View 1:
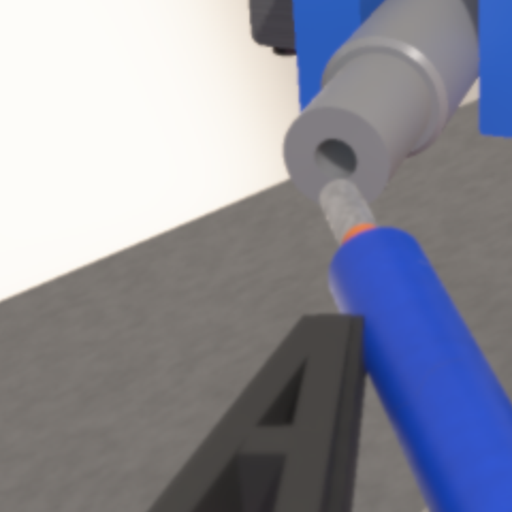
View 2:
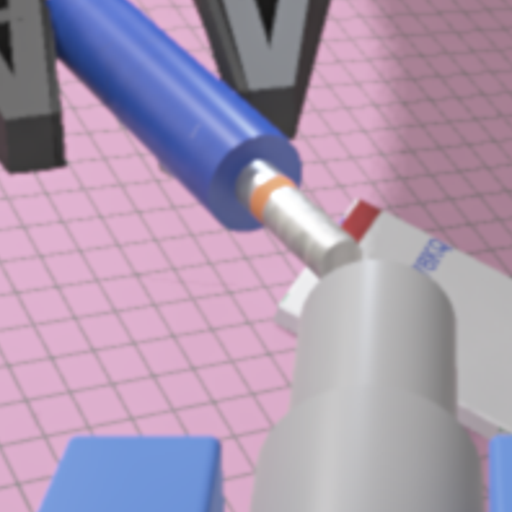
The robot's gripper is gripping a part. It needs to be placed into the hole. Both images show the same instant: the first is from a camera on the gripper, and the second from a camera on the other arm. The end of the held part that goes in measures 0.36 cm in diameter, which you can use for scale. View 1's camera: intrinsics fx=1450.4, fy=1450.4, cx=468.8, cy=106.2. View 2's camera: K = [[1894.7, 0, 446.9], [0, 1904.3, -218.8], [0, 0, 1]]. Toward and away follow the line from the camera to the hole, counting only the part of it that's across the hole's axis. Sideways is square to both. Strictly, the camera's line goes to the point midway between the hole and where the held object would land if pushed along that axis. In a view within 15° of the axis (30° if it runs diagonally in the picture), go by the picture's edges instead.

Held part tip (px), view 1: [339, 196]
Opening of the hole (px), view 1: [335, 159]
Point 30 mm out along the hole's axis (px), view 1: [199, 329]
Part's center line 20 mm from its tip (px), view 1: [401, 319]
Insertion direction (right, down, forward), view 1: [0.25, -0.38, 0.89]
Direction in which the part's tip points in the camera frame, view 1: [-0.31, -0.40, 0.86]
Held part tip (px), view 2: [340, 263]
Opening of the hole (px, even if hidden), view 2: [377, 327]
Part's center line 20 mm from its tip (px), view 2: [214, 143]
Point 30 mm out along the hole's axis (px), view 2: [390, 96]
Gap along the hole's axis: 7.1 mm
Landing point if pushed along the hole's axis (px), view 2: [335, 327]
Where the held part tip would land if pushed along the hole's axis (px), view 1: [364, 162]
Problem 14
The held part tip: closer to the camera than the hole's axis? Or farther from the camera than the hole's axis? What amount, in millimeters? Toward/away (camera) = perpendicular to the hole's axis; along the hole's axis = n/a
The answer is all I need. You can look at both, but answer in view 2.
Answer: 0.3 mm farther
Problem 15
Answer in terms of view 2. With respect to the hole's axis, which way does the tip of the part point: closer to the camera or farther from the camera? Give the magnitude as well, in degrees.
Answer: 5° closer
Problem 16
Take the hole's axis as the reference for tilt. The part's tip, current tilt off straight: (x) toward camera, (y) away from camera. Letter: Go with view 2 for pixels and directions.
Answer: x
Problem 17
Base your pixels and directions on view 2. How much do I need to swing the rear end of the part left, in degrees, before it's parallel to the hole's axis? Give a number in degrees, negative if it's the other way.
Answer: -32
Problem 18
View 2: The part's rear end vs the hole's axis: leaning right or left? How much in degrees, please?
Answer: 32° left
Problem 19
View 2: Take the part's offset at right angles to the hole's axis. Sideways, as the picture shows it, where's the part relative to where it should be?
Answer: Too far left
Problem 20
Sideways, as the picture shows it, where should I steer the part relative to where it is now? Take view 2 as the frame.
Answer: Further right
